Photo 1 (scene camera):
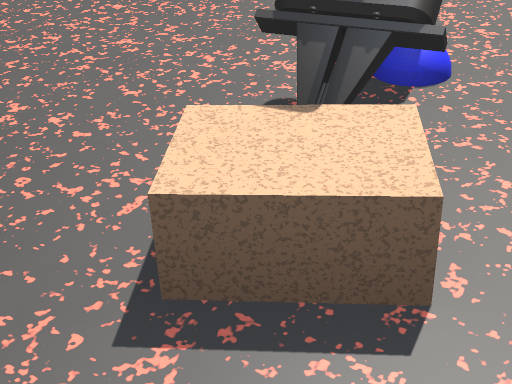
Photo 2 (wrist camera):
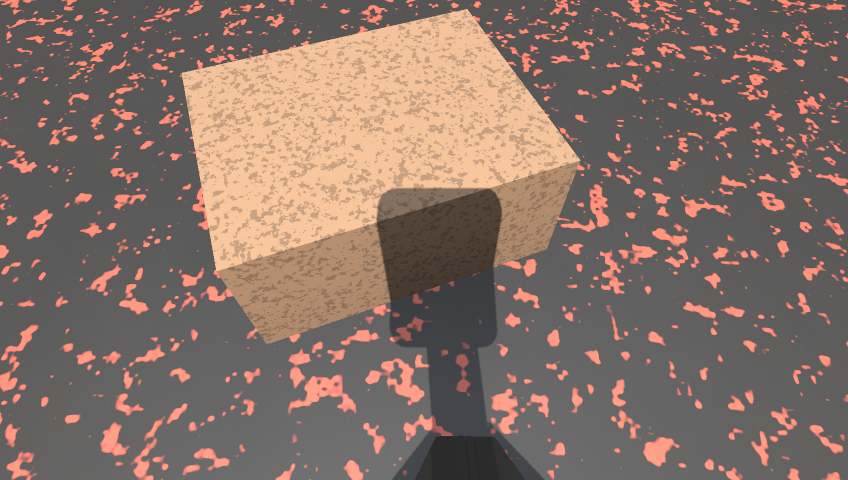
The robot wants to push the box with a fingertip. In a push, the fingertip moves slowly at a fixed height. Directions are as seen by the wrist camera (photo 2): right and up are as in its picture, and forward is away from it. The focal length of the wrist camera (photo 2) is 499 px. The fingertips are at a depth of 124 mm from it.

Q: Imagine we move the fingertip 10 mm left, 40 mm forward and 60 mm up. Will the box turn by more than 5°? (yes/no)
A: yes
